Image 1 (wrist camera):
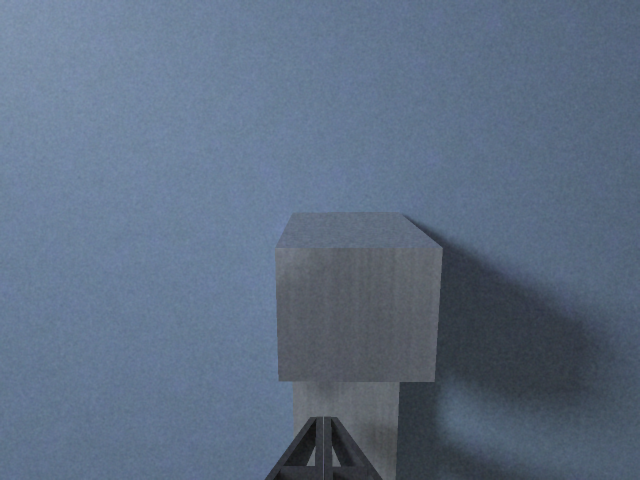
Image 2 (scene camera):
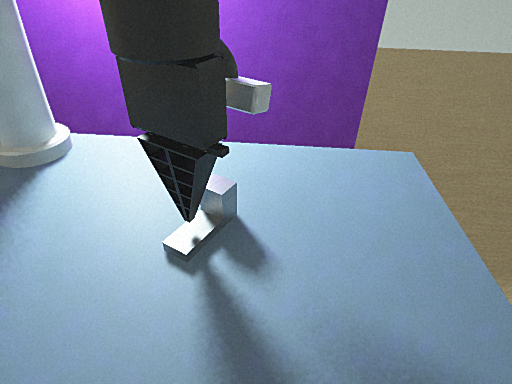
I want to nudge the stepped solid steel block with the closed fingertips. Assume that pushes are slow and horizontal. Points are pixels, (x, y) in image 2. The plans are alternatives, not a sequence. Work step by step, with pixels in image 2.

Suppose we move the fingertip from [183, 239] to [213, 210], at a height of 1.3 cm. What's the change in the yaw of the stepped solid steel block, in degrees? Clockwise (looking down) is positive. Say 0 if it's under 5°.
Center of mass: [210, 212]
The line of the push goes through the center of mass.
That leaves almost no lever to turn it.
Answer: 0

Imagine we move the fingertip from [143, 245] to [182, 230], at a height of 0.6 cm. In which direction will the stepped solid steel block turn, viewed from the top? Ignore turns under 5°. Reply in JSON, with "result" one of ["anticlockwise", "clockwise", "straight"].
Center of mass: [210, 212]
The line of the push goes through the center of mass.
The fingertip meets that side 66° from head-on, so it slides along it, and the force ends up right of the center of mass.
That turns it counterclockwise.
Answer: {"result": "anticlockwise"}

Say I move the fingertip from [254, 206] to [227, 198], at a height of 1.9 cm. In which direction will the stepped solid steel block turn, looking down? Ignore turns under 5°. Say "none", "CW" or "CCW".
Center of mass: [210, 212]
Looking along the push, its line passes 2.1 cm right of the center of mass.
Pushing on the right turns it counterclockwise.
Answer: CCW

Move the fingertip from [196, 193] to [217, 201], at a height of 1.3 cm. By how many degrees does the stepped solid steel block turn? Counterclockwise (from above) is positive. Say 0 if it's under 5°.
Center of mass: [210, 212]
Looking along the push, its line passes 1.9 cm left of the center of mass.
Pushing on the left turns it clockwise.
Answer: -24

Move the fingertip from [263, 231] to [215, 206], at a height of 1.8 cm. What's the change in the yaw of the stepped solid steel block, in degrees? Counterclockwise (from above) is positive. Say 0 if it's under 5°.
Center of mass: [210, 212]
Looking along the push, its line passes 0.7 cm right of the center of mass.
Pushing on the right turns it counterclockwise.
Answer: 21
